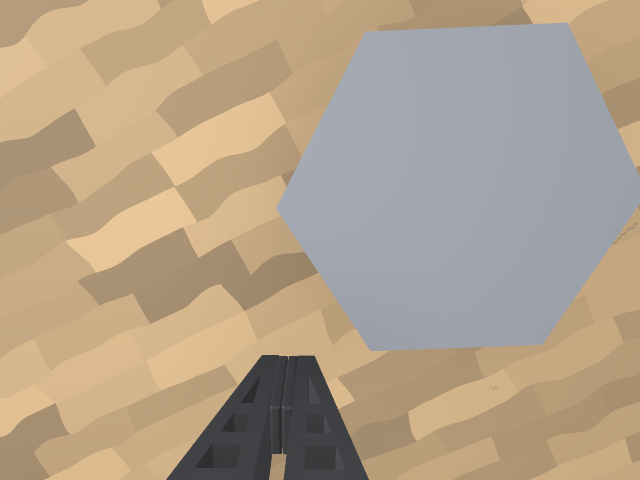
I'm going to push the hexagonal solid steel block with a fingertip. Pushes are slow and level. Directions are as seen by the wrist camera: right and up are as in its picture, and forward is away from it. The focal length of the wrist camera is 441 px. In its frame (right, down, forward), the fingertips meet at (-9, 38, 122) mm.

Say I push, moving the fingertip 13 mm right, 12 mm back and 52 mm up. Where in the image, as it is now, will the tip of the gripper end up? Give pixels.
(336, 181)

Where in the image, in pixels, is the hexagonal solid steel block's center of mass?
(449, 195)

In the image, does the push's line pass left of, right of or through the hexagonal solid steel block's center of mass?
Left of it

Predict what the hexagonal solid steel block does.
It slides, and turns clockwise by about 30° (seen from above).

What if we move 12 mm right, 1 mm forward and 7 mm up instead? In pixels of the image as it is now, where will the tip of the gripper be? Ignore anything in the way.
(331, 349)
